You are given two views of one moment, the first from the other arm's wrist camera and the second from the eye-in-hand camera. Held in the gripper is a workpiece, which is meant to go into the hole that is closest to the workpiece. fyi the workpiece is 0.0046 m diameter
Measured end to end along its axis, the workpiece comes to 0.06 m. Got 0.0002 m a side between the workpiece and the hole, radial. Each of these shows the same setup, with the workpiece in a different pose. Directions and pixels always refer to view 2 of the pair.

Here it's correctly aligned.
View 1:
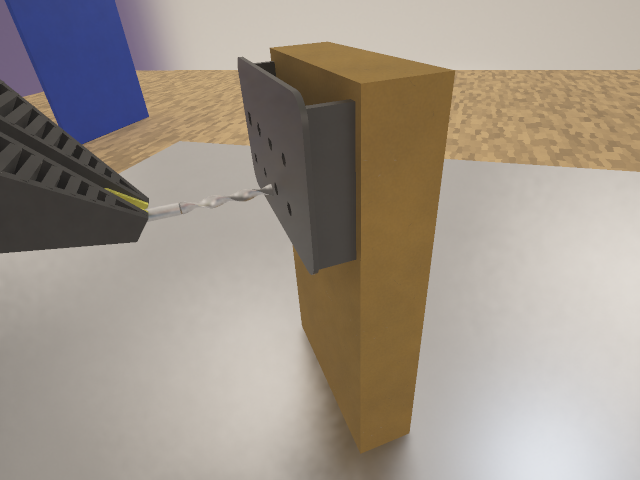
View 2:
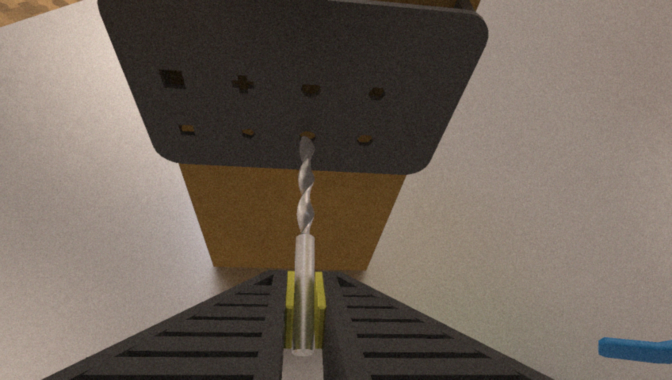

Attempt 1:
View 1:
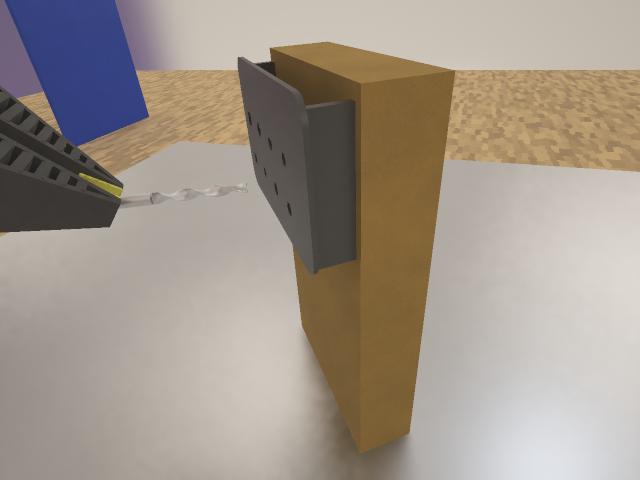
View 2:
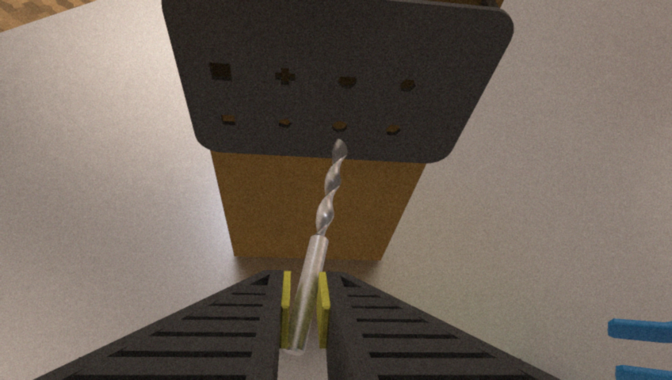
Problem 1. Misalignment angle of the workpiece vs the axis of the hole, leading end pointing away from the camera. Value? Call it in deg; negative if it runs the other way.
2
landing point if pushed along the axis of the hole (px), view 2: [340, 119]

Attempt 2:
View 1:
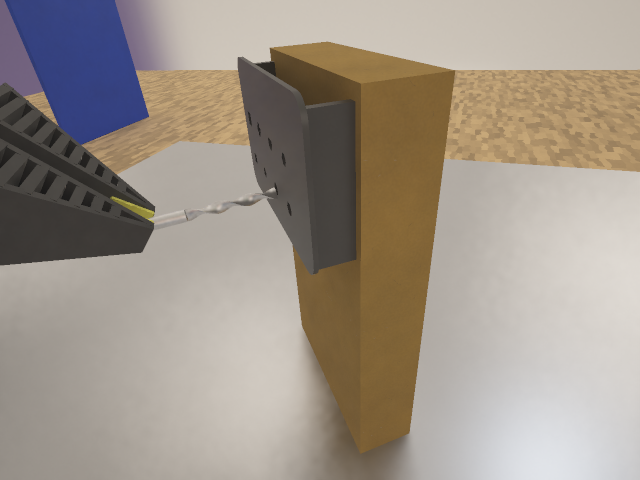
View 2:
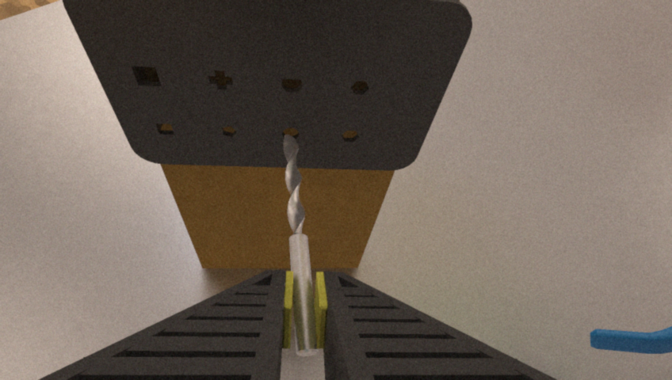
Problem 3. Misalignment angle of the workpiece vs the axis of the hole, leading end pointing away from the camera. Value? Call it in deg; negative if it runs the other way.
-1
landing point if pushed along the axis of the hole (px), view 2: [290, 138]

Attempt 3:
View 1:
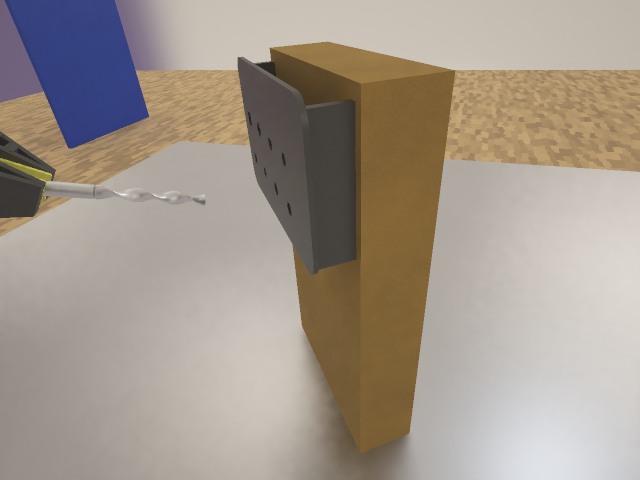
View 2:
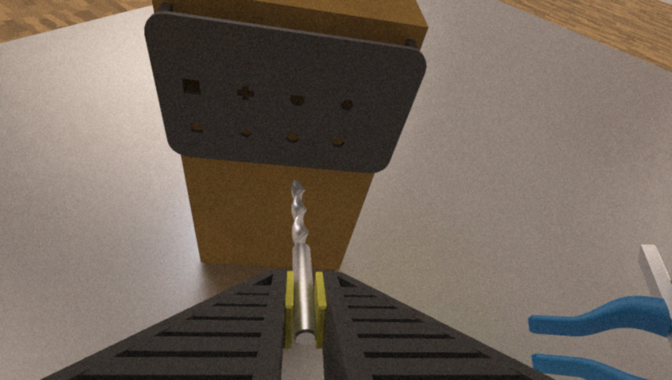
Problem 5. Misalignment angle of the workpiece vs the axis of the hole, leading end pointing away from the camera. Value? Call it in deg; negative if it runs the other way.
18
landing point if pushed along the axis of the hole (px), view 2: [299, 134]

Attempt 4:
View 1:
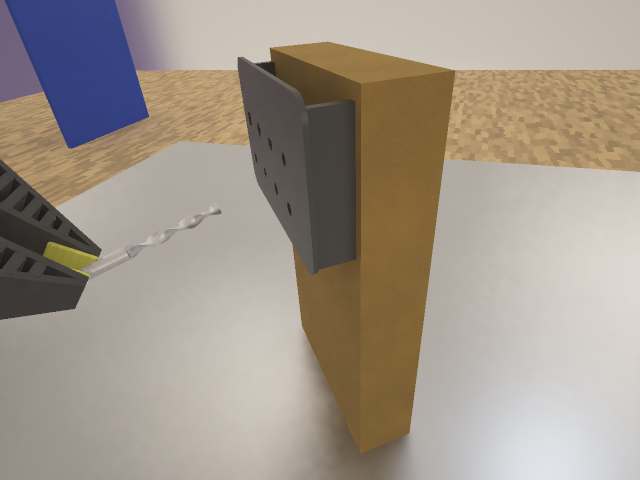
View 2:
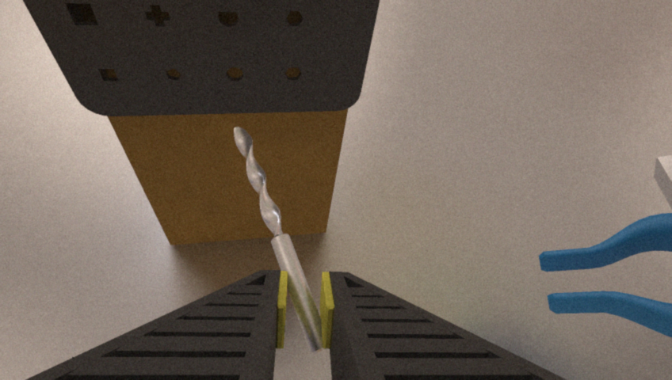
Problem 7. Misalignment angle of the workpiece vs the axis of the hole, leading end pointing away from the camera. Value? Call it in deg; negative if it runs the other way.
-8
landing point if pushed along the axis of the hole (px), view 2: [239, 81]

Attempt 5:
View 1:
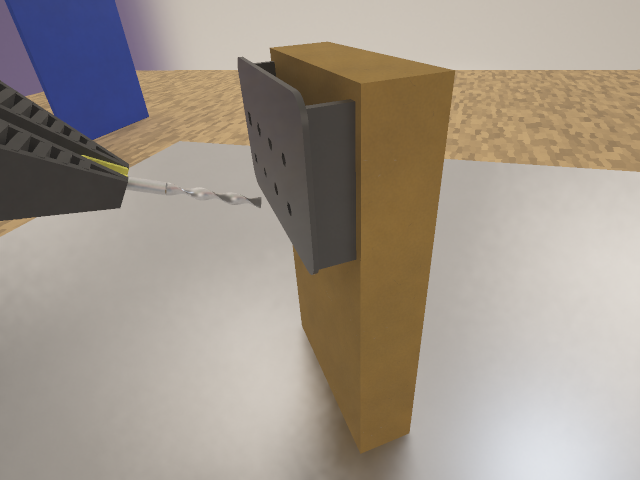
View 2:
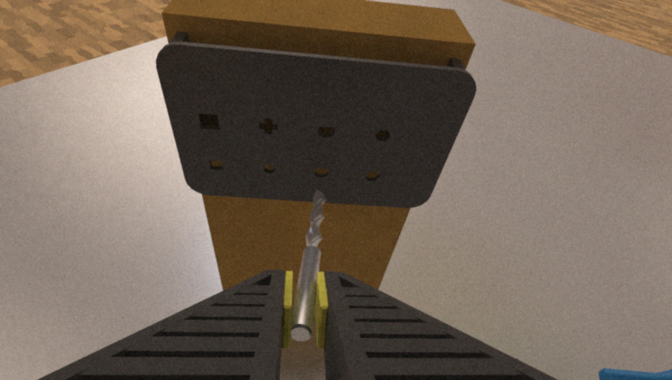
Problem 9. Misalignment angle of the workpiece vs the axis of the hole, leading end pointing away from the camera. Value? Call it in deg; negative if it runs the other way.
20
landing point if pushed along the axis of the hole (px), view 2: [320, 181]
